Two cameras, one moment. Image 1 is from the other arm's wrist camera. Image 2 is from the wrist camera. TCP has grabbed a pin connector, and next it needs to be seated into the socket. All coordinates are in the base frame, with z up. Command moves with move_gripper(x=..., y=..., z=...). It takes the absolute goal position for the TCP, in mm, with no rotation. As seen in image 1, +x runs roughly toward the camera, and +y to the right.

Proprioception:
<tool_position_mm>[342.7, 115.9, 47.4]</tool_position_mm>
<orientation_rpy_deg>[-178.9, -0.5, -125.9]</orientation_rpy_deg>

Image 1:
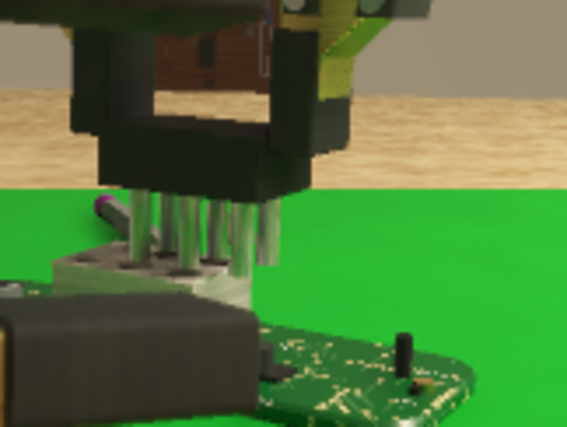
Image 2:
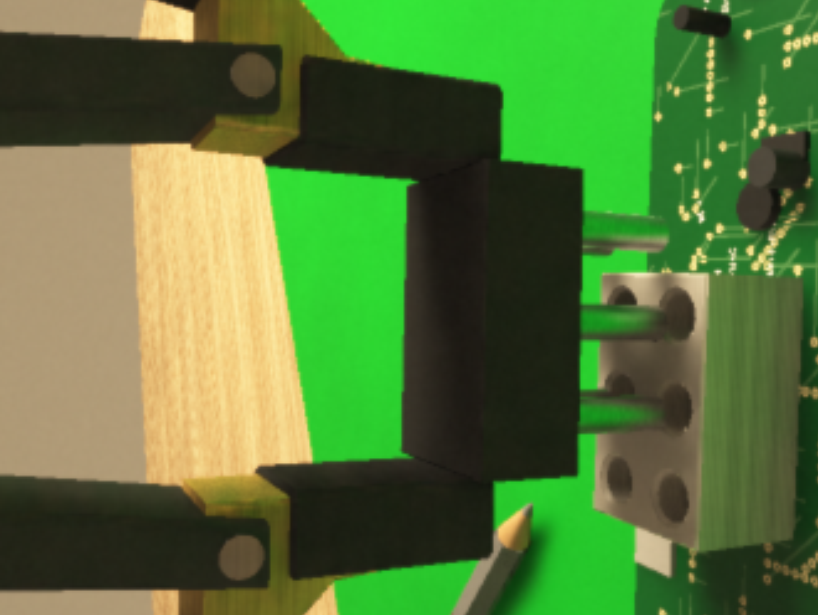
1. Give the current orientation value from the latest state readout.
[-178.9, -0.5, -125.9]
